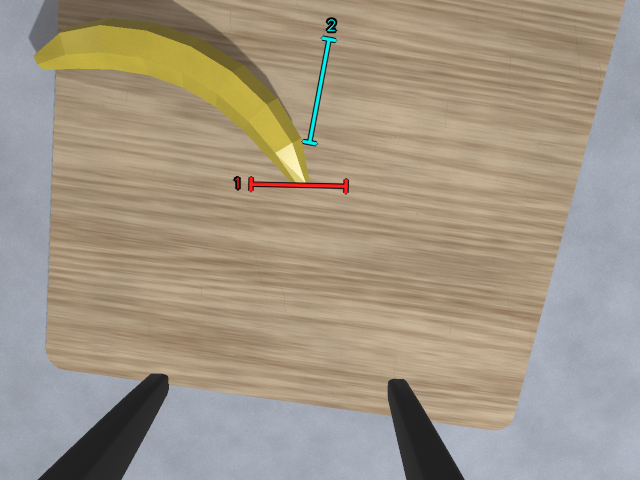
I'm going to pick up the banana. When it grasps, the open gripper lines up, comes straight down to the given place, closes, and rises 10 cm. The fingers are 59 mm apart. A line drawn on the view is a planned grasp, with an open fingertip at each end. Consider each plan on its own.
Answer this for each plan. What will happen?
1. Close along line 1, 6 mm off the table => It slips out as the fingers close.
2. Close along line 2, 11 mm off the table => The fingers miss it, and close on air.
